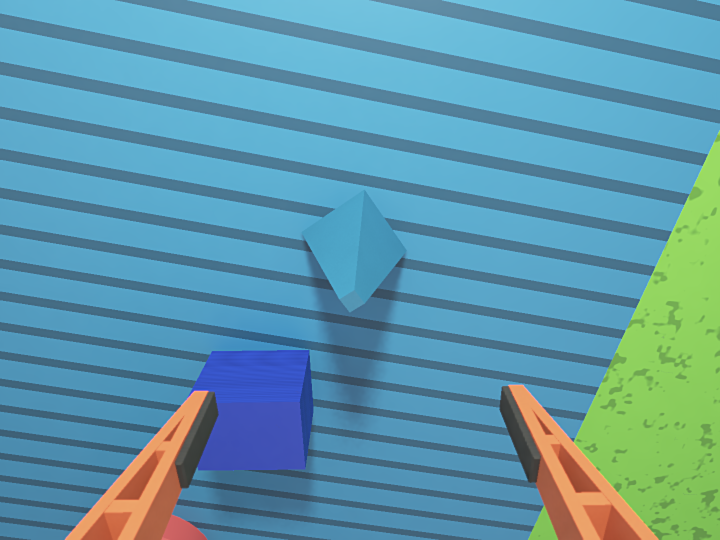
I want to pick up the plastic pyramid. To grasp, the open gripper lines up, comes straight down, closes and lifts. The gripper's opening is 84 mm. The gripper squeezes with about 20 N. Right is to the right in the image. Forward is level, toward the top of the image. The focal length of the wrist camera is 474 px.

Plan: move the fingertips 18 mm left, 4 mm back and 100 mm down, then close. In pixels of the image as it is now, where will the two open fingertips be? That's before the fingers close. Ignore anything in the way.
(239, 278) and (408, 275)

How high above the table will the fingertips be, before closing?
20 mm

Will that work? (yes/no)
no
